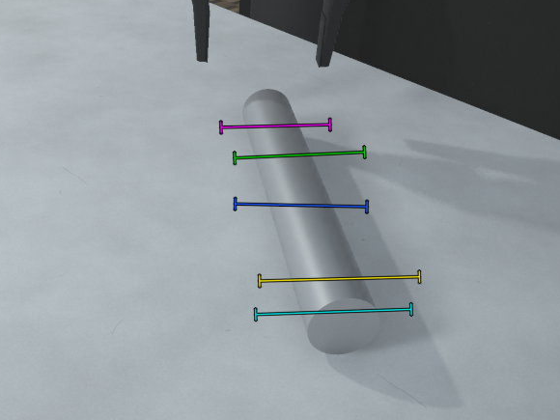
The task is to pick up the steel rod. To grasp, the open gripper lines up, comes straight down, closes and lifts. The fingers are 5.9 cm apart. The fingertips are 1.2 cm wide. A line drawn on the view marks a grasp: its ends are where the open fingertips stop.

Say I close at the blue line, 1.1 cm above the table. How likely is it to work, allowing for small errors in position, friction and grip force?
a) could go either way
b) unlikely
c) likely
c
